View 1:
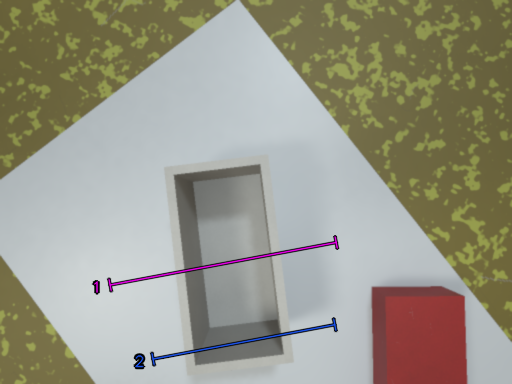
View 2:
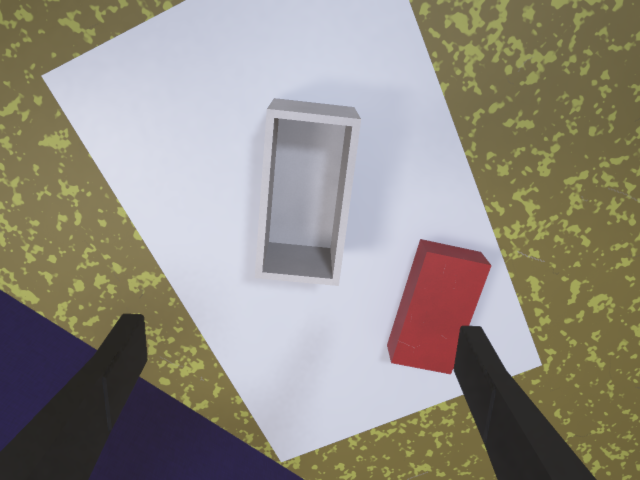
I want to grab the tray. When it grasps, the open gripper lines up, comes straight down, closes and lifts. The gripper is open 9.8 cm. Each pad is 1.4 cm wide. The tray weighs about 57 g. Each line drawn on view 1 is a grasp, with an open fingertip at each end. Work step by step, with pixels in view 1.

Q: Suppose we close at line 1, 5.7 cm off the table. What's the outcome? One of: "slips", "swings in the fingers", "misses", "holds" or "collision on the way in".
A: Open fingertips: [110, 285] and [336, 242]
Way in: clear.
Between the pads: nothing. They close 0.7 cm short of it.
Answer: misses
